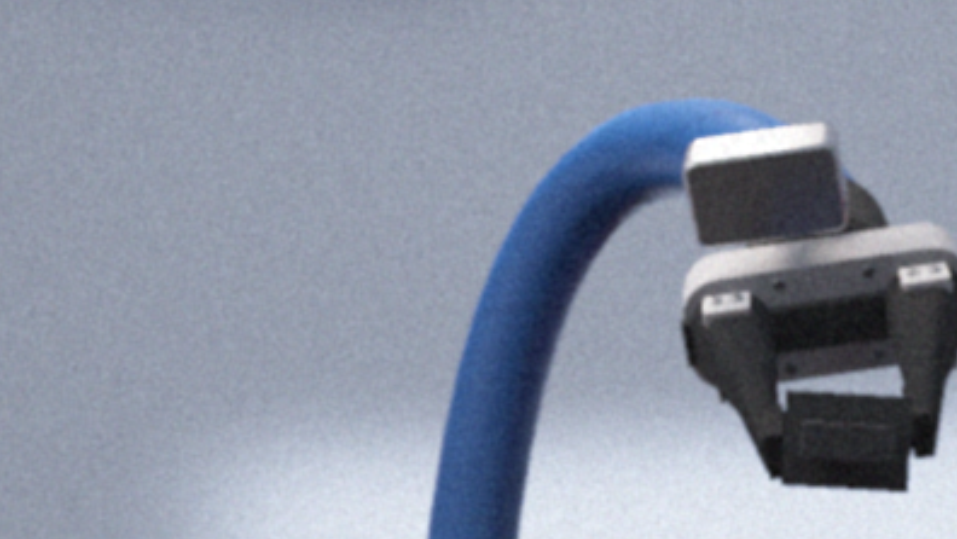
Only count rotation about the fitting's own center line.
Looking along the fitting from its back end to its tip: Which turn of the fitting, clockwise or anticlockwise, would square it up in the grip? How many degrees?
clockwise, 11°
